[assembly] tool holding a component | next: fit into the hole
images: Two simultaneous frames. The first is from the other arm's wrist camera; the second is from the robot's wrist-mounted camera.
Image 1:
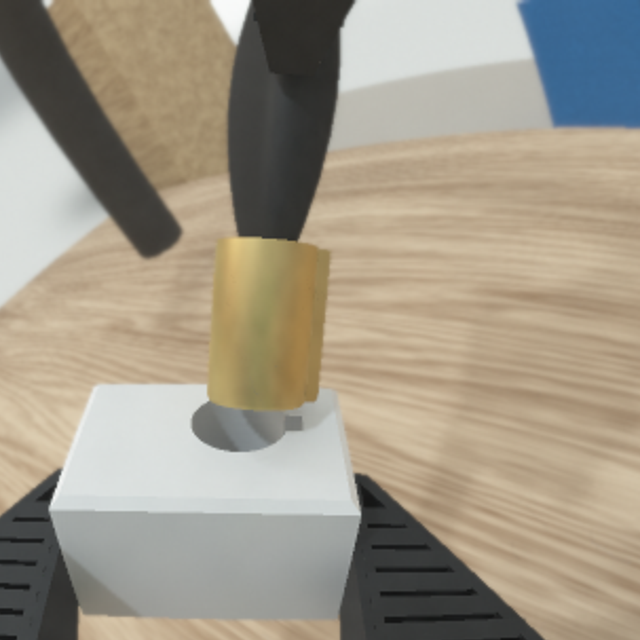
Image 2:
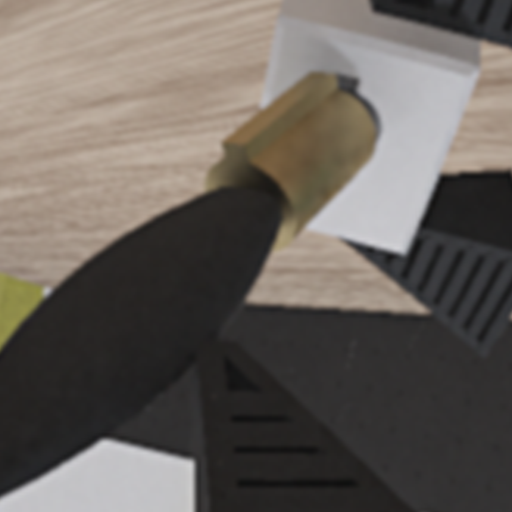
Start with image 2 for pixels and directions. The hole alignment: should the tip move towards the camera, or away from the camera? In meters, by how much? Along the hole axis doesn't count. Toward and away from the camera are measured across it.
0.003 m away

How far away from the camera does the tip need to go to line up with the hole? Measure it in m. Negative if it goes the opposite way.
0.003

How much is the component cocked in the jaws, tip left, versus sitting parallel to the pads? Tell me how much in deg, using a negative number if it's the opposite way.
-38

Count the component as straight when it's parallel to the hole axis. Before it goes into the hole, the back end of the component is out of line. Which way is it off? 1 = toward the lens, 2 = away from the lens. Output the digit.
1

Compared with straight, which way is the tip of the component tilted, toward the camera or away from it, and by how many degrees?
Away from the camera, 3°

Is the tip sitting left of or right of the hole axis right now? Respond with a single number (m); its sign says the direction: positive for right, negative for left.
0.000

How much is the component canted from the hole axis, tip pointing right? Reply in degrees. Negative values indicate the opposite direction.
23

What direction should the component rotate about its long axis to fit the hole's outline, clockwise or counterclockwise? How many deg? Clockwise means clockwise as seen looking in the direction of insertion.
25 deg clockwise

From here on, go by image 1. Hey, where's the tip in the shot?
(255, 401)

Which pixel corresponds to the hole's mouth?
(239, 421)

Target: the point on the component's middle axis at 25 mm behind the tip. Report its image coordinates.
(267, 245)

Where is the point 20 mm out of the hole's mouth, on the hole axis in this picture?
(242, 311)

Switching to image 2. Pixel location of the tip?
(335, 128)

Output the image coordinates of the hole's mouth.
(334, 124)

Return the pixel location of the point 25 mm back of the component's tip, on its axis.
(249, 205)

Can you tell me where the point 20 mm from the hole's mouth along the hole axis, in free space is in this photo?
(319, 204)

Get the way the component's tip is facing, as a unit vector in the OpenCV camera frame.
[0.59, -0.63, 0.50]

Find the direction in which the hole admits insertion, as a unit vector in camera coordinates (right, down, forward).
[0.23, -0.81, 0.54]

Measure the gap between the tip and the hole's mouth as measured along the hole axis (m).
0.004

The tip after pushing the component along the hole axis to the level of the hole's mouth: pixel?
(338, 113)

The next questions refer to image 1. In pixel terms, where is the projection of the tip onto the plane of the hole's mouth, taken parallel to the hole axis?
(254, 422)
